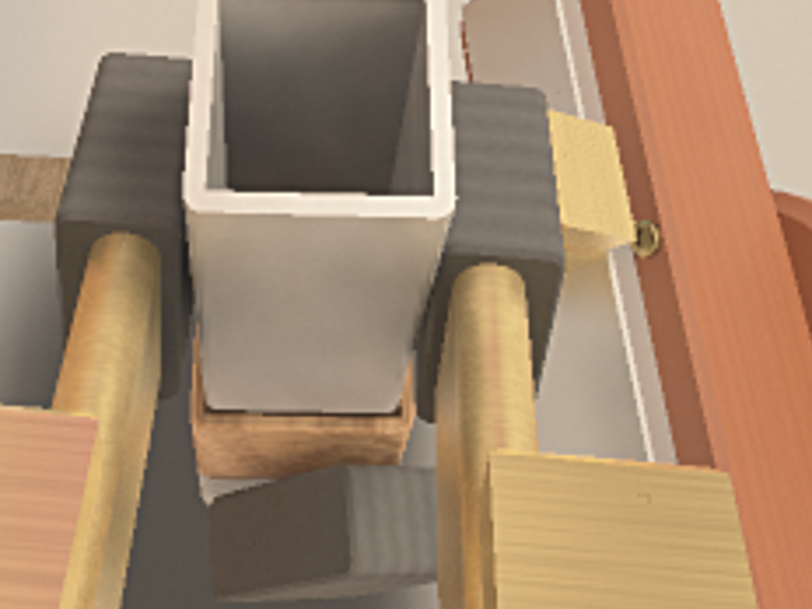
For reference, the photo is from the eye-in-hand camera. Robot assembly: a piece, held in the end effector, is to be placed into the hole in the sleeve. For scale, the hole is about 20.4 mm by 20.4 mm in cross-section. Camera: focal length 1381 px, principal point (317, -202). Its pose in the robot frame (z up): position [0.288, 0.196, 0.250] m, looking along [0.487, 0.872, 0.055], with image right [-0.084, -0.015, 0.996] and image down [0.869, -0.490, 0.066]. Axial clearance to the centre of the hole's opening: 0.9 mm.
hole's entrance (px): (304, 315)
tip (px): (303, 312)
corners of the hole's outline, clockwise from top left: (214, 220), (397, 224), (401, 418), (202, 414)
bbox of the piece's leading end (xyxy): [203, 218, 399, 413]
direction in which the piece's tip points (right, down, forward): [-0.03, 0.62, 0.78]
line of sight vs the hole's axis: 18°
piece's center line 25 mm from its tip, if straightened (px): (310, 222)
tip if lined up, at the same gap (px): (304, 312)
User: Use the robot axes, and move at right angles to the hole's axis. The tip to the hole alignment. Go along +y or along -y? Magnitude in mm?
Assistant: 0.0 mm
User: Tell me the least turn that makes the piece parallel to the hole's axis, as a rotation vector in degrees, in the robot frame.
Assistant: [0, 0, 0]
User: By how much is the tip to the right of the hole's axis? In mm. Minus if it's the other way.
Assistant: -0.1
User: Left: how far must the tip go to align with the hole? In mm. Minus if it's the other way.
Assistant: -0.1
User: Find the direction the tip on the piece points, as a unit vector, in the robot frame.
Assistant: [0.92, 0.38, 0.05]
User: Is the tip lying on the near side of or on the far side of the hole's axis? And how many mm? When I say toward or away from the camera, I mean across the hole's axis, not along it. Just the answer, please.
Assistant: 0.0 mm
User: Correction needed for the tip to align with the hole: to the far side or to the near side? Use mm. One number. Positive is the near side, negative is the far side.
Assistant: 0.0
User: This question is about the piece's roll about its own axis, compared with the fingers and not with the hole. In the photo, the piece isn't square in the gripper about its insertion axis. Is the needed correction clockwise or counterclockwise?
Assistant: Clockwise
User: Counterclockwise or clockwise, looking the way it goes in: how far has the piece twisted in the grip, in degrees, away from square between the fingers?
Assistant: counterclockwise, 4 degrees
